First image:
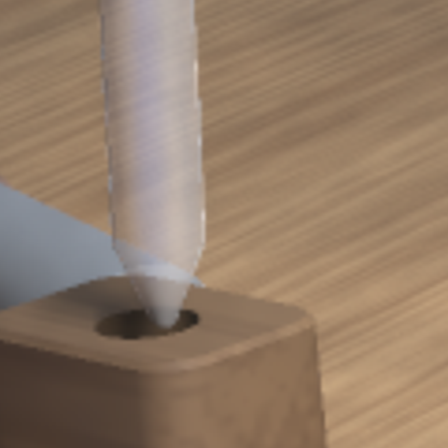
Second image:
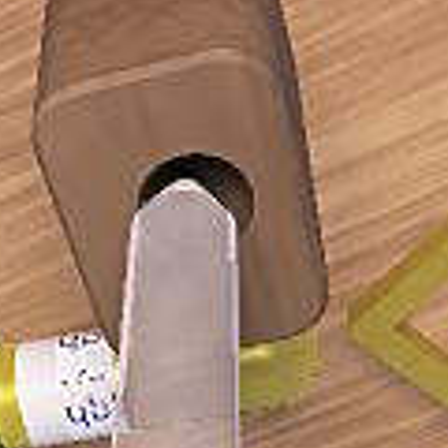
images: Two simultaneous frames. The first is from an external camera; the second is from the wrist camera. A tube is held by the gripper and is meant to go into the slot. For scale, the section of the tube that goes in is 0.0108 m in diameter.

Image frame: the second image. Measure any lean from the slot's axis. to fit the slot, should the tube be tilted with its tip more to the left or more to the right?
left
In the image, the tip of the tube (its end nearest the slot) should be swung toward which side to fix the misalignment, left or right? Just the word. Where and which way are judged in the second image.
left
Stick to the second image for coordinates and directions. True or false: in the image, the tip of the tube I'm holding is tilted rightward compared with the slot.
True
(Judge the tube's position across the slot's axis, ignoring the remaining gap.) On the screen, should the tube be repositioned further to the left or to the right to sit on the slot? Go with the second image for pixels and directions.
It should be repositioned further to the right.
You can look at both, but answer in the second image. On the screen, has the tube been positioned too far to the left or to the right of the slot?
It has been positioned too far to the left.
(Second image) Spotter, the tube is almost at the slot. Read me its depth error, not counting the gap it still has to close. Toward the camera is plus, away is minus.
+2 mm
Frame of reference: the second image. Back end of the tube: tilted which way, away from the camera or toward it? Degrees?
Toward the camera, 2.4°
